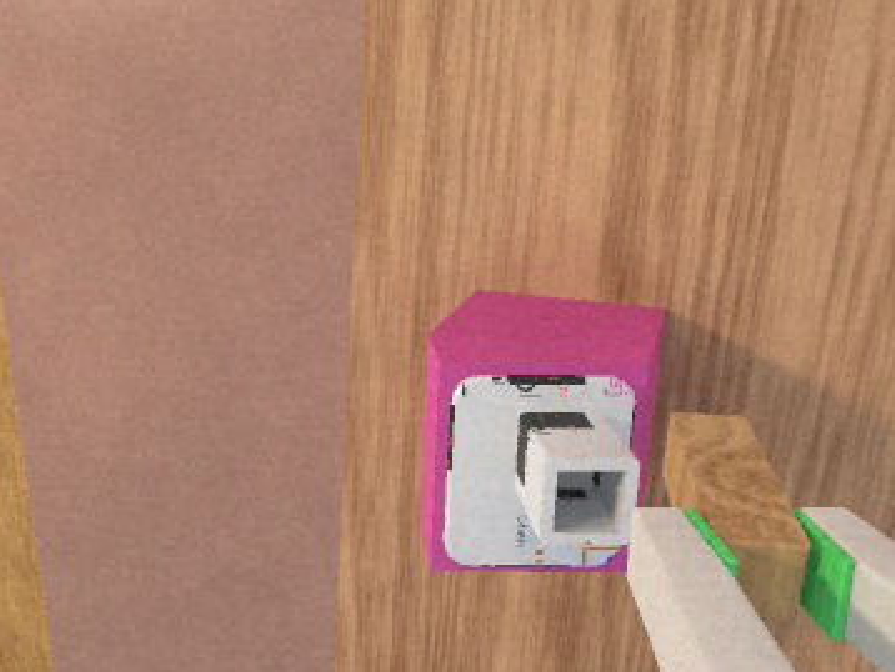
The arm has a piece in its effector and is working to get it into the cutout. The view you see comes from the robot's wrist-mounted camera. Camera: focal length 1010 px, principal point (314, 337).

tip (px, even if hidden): (702, 444)
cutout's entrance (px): (589, 502)
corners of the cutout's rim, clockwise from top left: (557, 470), (626, 471), (620, 532), (552, 532)
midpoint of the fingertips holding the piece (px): (736, 544)
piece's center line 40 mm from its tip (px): (755, 576)
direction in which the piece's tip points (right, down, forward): [0.17, -0.36, 0.92]
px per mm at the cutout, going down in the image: 4.7
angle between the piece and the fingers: 12°
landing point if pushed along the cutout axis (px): (678, 419)
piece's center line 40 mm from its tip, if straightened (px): (810, 556)
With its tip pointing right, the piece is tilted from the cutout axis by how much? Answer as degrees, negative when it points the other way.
10
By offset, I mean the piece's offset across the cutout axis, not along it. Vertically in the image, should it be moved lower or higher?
Lower
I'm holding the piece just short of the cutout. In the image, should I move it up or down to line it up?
down
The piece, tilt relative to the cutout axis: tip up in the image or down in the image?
up
